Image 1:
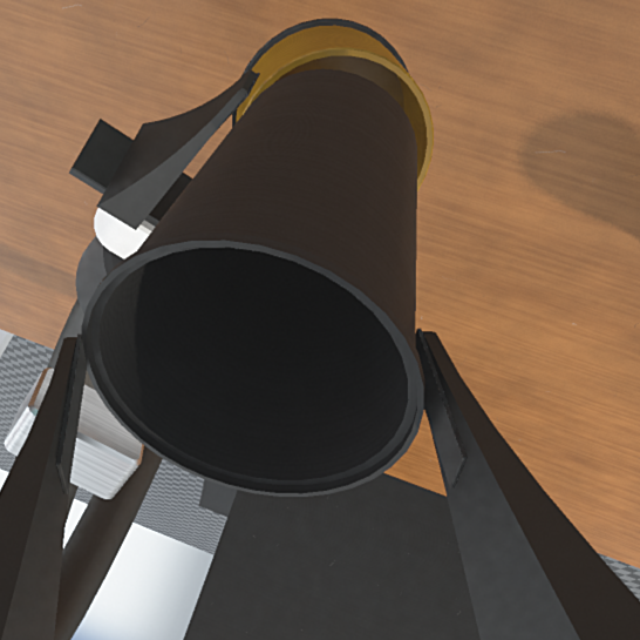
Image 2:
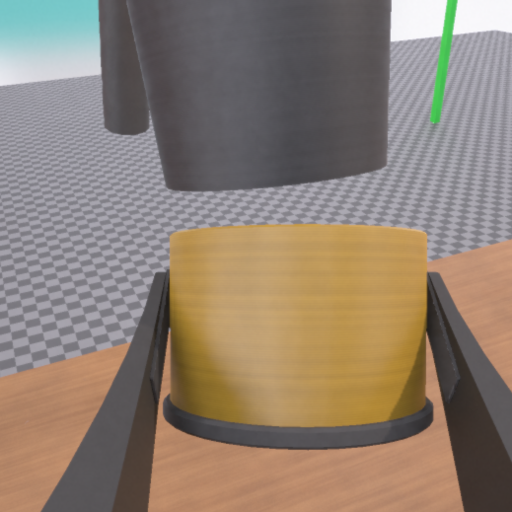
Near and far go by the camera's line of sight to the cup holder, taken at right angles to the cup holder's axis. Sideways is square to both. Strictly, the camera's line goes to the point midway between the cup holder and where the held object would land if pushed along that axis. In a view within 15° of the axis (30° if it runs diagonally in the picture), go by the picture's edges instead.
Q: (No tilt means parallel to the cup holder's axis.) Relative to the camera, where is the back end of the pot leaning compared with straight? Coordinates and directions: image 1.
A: Away from the camera
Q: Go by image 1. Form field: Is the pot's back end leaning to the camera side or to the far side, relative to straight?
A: The back end leans 4° to the far side.
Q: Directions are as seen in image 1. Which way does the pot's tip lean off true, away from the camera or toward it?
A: Toward
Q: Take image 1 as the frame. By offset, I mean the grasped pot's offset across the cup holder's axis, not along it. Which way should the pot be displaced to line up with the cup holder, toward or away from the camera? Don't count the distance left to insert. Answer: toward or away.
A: away
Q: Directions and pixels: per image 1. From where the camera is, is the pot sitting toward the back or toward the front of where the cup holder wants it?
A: front
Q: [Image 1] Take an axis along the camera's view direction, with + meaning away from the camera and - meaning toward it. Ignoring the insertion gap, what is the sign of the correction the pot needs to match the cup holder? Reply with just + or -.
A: +
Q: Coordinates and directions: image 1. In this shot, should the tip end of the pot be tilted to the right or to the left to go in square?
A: It should be tilted to the left.
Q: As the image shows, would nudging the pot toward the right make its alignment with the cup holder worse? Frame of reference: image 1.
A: No
